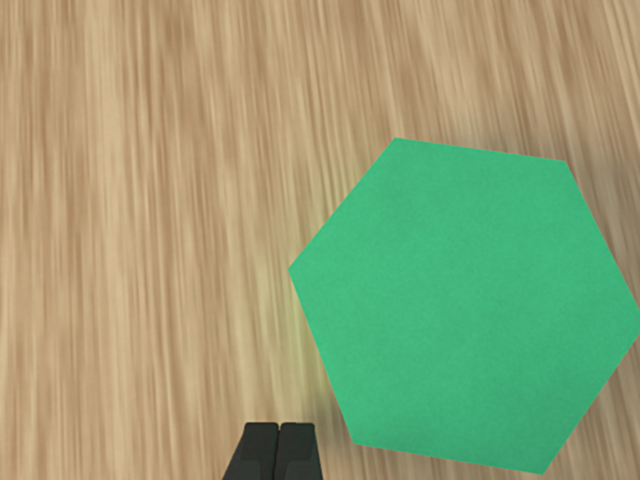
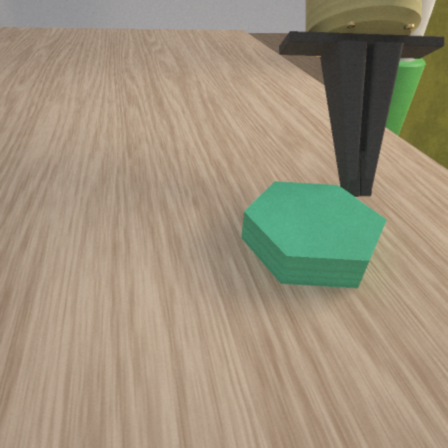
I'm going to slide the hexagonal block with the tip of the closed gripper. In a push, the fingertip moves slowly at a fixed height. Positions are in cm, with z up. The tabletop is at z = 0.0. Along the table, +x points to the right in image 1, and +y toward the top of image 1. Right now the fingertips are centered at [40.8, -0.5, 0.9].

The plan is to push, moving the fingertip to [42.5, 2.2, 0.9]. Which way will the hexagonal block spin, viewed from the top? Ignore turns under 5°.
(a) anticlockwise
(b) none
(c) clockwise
c

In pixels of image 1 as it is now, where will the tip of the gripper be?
[352, 317]

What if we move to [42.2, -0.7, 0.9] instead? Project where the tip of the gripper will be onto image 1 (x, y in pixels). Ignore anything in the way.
[340, 449]
